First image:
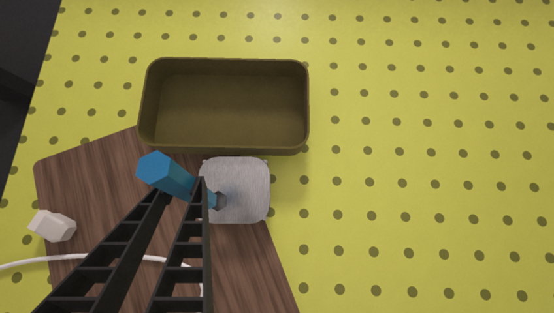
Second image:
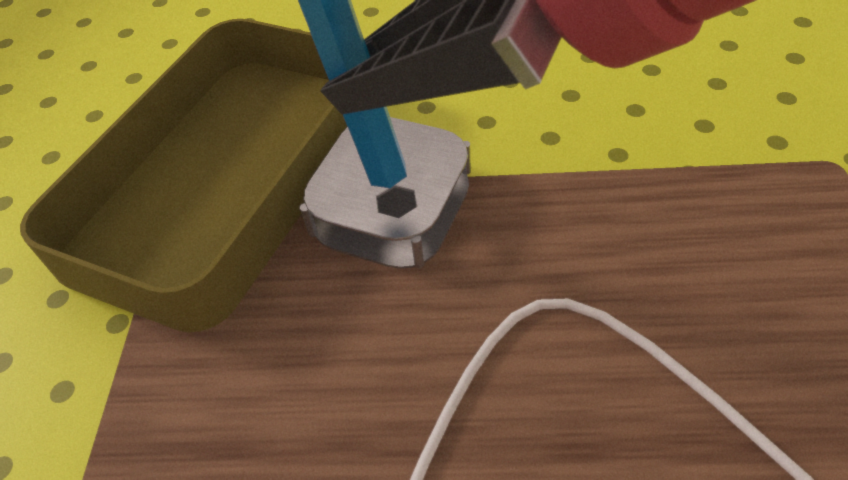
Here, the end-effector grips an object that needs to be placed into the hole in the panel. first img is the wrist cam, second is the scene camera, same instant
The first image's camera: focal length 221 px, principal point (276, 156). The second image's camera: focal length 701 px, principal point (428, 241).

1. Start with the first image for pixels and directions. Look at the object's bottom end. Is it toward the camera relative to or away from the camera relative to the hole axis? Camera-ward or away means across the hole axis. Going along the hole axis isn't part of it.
away
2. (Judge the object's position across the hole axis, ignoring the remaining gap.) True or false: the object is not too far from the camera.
False
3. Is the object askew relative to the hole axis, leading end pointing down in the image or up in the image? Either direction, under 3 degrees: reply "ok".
down
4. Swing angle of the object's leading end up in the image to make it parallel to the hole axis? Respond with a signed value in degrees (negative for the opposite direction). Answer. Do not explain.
+9
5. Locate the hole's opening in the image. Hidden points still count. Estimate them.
(217, 201)
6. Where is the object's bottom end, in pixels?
(207, 200)
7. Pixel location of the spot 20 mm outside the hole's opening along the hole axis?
(211, 200)
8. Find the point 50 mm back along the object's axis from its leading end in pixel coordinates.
(187, 188)
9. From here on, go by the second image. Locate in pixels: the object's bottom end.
(388, 173)
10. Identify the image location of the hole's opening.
(396, 201)
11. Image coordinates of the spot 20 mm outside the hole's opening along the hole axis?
(391, 172)
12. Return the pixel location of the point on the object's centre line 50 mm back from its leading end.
(356, 86)
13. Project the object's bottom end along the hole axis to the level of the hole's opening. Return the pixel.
(393, 206)
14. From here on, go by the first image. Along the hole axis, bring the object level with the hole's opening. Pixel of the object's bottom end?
(213, 201)
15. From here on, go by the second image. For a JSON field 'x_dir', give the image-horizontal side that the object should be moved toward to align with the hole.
right
